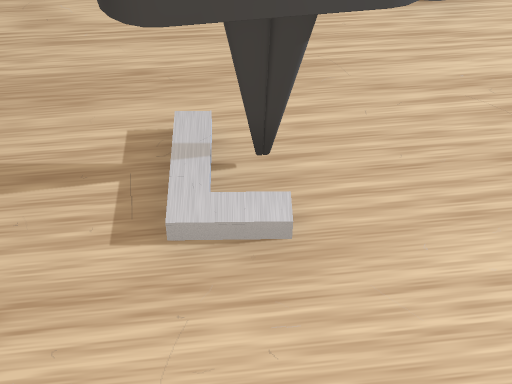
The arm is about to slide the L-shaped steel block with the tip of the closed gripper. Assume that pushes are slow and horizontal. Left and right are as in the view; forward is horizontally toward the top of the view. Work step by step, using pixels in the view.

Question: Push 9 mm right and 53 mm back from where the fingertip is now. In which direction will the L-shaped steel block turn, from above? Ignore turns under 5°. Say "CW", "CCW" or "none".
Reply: Center of mass: (209, 184)
Path: (262, 153) to (281, 224)
Looking along the push, its line passes 32 mm left of the center of mass.
Pushing on the left turns it clockwise.
Answer: CW
